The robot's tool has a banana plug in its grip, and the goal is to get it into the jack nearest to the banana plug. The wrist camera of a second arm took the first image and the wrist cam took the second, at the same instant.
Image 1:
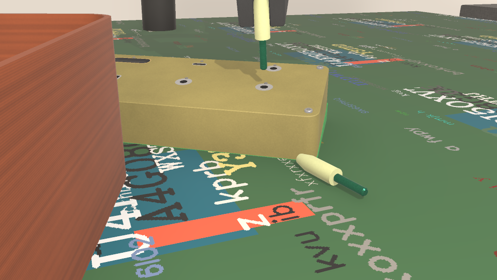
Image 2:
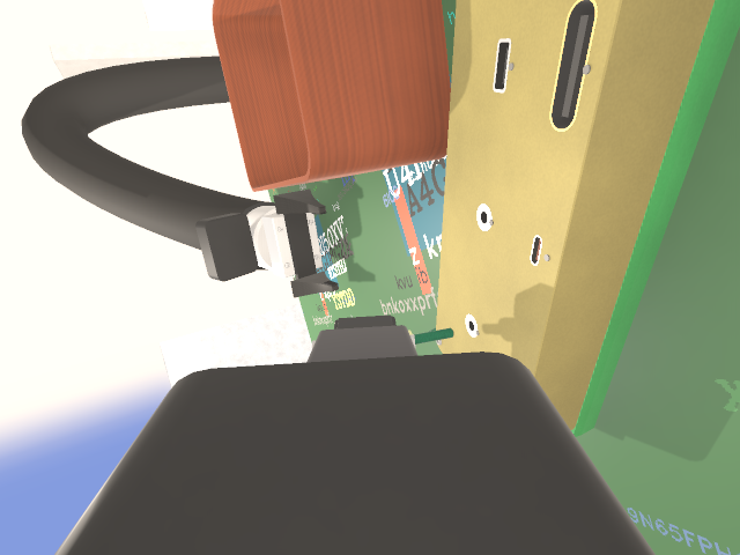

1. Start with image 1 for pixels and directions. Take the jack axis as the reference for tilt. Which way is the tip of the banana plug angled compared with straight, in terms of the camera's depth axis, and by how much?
Away from the camera, 2°

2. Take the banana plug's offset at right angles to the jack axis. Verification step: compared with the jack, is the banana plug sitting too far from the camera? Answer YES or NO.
YES

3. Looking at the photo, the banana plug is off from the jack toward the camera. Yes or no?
No
